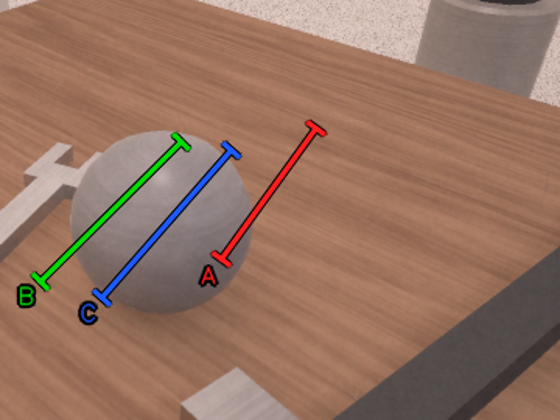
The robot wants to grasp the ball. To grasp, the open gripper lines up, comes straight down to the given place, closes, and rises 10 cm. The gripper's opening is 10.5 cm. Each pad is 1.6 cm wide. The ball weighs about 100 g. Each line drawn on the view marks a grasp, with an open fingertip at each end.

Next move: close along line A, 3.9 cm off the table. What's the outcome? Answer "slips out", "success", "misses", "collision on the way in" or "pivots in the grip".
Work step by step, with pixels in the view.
Open fingertips: [221, 259] and [316, 128]
Way in: a finger hits the ball at [202, 217].
Answer: collision on the way in
